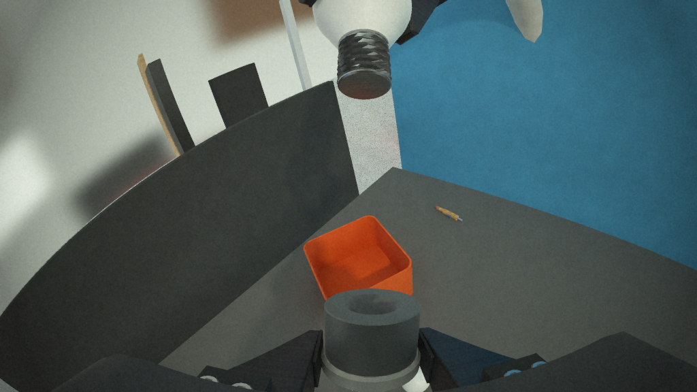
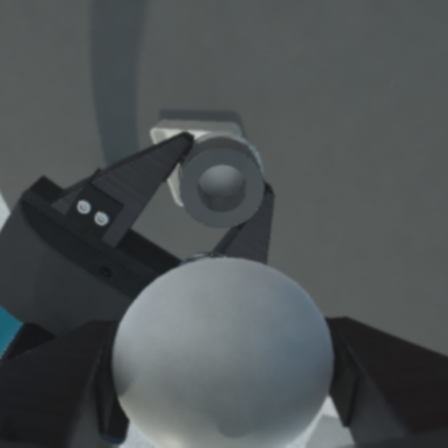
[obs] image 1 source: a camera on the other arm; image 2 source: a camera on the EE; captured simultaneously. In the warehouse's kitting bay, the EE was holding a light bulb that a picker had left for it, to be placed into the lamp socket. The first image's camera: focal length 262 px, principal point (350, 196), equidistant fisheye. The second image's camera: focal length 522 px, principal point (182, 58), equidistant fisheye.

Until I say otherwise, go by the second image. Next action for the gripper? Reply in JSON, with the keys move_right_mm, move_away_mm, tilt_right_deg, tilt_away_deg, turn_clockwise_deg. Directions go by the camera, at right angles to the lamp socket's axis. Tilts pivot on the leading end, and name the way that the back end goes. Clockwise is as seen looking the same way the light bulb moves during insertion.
{"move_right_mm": 5.8, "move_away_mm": -2.6, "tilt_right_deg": -5, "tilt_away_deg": 6, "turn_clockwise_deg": 0}
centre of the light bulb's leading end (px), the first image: (364, 87)
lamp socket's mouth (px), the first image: (372, 303)
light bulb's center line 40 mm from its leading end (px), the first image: (362, 4)
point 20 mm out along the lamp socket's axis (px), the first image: (373, 242)
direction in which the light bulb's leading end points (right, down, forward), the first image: [0.00, 0.99, -0.15]
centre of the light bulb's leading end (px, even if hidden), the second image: (206, 282)
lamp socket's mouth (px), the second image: (222, 189)
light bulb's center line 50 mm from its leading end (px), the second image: (230, 397)
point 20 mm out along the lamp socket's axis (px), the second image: (224, 207)
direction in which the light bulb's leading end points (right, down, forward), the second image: [-0.03, 0.05, 1.00]
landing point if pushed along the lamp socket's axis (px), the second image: (206, 196)
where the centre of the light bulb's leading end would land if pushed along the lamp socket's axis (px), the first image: (363, 310)
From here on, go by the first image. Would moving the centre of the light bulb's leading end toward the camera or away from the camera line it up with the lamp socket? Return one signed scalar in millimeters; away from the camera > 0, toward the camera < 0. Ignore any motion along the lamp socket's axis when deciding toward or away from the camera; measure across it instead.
5.8
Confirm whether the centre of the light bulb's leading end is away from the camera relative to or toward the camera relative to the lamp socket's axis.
toward
